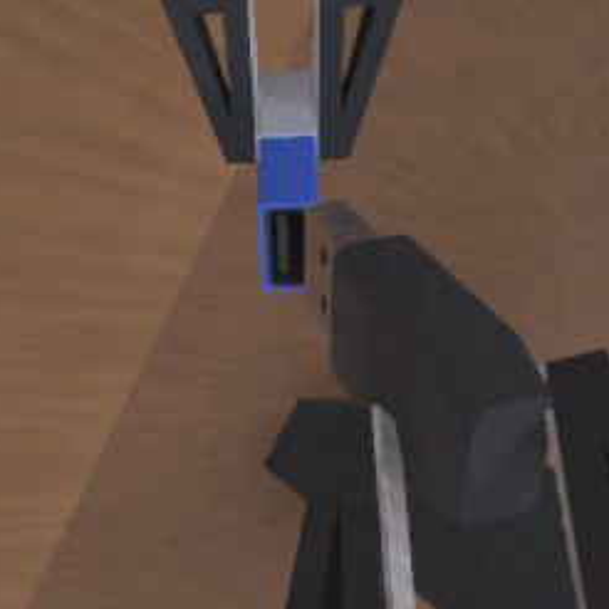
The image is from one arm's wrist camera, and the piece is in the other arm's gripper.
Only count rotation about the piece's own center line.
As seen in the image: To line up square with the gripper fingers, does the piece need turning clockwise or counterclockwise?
counterclockwise
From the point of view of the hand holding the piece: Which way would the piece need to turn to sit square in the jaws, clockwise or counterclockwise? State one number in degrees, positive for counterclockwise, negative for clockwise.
30
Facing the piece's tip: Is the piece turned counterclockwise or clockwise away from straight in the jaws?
counterclockwise
